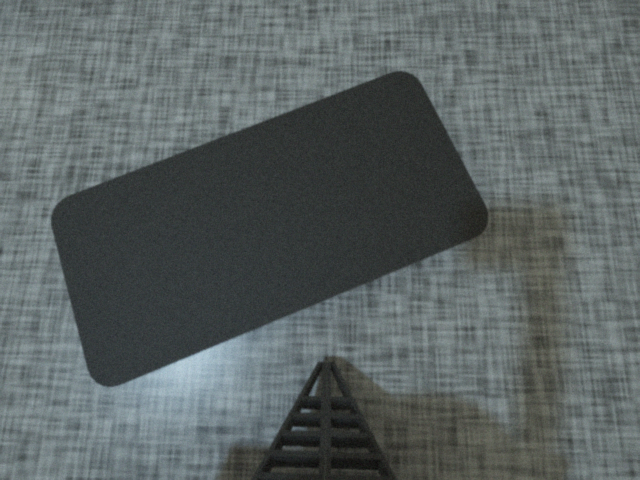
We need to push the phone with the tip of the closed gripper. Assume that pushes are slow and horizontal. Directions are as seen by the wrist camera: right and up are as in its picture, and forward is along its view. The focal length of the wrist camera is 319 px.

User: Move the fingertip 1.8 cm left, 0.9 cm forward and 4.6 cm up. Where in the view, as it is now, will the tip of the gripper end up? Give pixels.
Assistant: (280, 244)

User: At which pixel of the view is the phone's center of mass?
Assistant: (268, 219)

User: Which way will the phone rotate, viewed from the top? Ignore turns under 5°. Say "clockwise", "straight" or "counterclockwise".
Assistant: straight

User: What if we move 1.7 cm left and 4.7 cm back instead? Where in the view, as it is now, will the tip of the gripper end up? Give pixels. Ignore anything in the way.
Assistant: (255, 444)

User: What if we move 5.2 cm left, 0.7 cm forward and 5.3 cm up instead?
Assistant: (195, 226)

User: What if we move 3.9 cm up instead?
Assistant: (326, 261)

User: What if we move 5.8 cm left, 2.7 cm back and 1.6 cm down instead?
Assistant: (131, 455)
